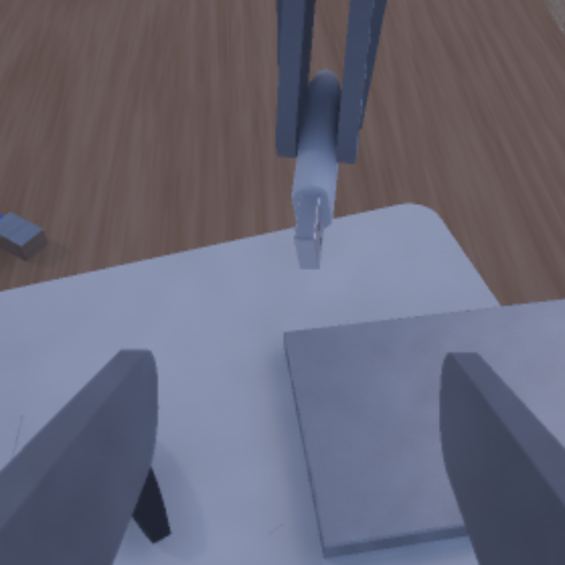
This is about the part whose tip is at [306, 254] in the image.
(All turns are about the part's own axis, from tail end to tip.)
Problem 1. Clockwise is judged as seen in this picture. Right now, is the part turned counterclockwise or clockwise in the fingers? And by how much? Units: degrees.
counterclockwise, 6°

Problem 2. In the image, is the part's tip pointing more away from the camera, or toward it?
toward
